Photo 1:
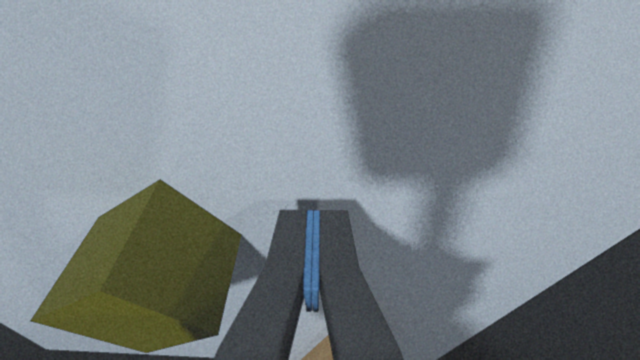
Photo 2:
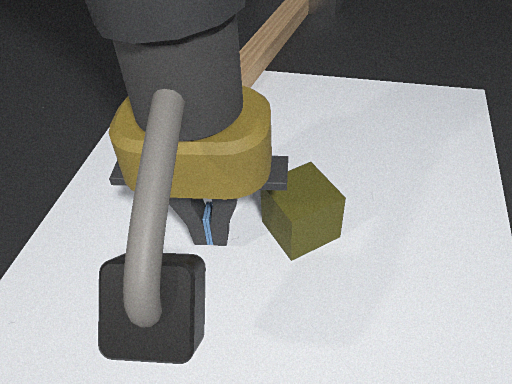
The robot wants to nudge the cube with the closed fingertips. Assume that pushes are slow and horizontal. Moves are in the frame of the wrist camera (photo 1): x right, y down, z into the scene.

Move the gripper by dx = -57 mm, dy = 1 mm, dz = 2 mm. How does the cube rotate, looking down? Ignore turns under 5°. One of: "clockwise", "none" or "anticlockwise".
anticlockwise
